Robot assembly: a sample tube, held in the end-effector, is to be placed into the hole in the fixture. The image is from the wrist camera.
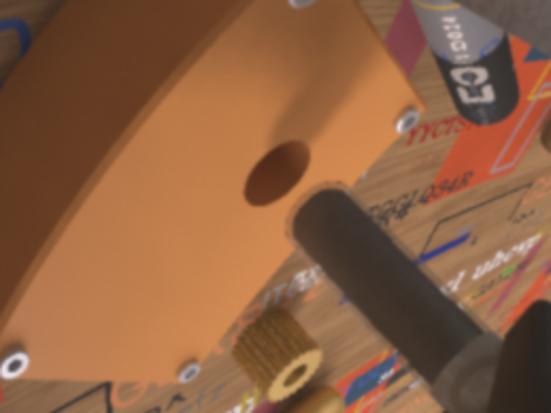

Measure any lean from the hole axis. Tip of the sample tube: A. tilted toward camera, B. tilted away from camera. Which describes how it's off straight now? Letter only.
B
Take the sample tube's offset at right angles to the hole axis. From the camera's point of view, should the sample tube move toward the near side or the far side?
Toward the far side.
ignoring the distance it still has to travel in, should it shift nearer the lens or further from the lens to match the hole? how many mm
further from the lens, 3.9 mm
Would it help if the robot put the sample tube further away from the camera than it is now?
Yes
